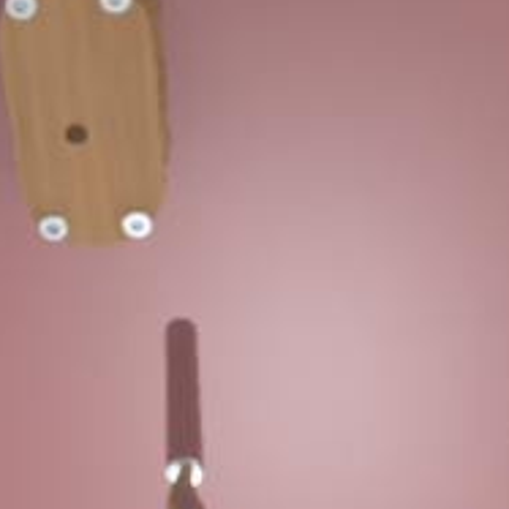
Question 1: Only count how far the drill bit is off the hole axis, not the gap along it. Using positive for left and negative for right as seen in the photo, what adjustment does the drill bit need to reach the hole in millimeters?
+19 mm

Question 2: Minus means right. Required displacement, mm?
19 mm

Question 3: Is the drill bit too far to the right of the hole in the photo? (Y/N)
Y

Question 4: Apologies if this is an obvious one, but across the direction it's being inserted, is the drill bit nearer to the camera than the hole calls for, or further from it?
nearer

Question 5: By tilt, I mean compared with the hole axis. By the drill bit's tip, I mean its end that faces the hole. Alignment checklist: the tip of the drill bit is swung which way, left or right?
left

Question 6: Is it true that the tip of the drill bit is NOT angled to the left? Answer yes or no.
no

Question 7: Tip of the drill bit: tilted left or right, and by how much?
Left by 2.3°

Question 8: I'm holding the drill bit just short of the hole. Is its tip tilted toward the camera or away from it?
Away from the camera.

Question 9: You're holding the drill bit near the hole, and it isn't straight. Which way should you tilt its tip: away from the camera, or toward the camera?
toward
